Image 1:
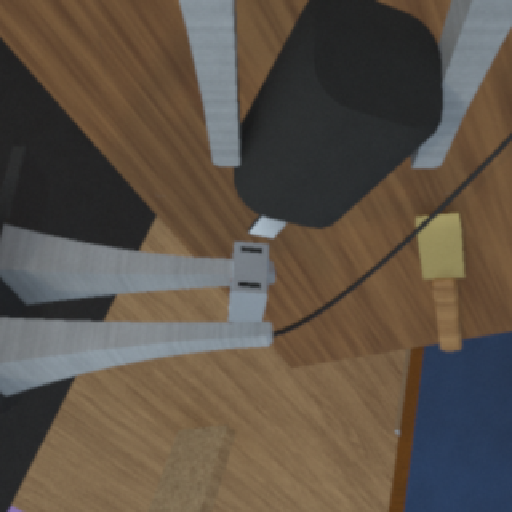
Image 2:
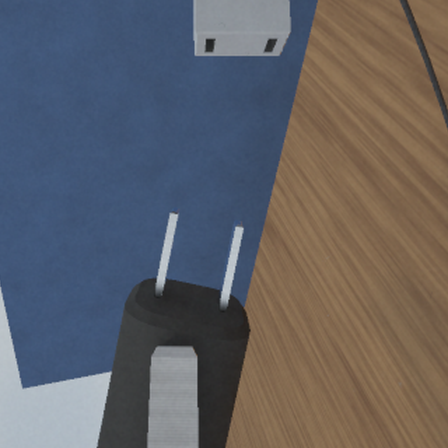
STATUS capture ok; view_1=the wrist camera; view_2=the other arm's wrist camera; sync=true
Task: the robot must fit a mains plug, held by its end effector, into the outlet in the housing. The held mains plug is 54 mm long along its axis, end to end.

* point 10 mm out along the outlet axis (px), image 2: (241, 90)
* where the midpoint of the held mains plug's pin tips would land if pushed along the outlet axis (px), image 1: (250, 287)
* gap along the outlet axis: 35.8 mm
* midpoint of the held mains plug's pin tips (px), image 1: (262, 209)
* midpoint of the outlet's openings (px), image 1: (250, 267)
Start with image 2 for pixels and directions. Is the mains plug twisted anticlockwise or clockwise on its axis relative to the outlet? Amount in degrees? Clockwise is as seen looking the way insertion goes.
anticlockwise, 1°
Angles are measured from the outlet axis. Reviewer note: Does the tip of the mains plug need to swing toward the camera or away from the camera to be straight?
The tip needs to swing 14° away from the camera.
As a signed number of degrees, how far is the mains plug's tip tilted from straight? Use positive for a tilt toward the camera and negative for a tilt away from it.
+14°
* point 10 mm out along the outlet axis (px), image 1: (253, 247)
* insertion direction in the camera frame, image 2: [0.00, -0.98, 0.20]
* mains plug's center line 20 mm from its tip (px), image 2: (187, 313)
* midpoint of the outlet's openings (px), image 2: (240, 45)
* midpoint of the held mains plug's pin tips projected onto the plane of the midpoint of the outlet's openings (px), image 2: (205, 46)
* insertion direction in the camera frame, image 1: [-0.09, 0.38, 0.92]
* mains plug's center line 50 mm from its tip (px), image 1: (366, 76)
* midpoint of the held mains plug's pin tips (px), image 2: (207, 216)
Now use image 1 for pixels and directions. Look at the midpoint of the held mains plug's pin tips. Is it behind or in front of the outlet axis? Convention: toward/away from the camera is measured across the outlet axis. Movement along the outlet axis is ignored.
in front
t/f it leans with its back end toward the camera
true
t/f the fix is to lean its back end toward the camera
false
